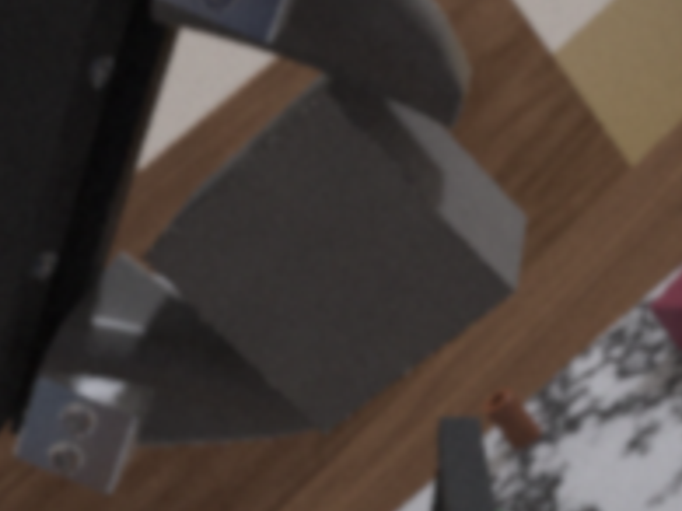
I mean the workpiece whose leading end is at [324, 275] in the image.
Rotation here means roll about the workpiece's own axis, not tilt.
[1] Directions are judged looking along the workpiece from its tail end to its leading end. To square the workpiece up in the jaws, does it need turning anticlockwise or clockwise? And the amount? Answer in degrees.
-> clockwise, 25 degrees
